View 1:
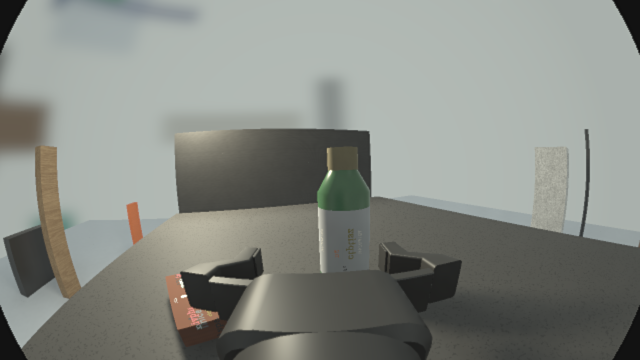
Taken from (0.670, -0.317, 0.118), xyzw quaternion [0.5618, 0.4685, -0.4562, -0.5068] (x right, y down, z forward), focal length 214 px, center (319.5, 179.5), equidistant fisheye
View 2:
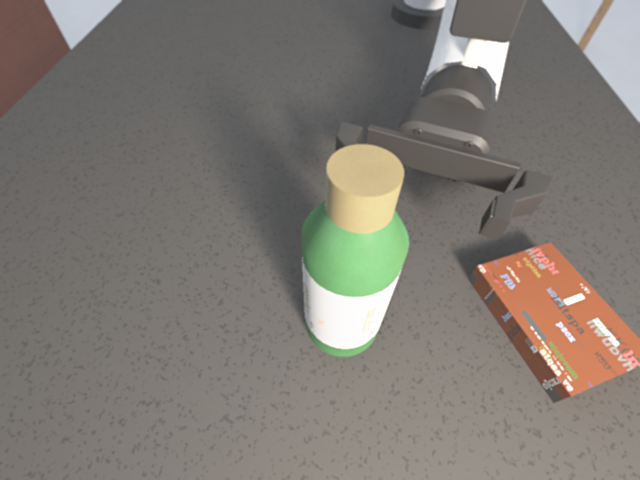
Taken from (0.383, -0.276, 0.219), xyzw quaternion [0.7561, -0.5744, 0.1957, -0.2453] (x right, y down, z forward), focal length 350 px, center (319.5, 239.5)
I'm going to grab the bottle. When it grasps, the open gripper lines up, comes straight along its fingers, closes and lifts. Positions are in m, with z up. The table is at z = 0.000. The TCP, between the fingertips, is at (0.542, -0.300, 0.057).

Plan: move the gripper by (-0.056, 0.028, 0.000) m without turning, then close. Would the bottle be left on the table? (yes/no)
no

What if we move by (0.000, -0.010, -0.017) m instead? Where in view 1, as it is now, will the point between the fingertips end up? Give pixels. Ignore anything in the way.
(306, 282)

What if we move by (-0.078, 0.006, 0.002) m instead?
(315, 224)
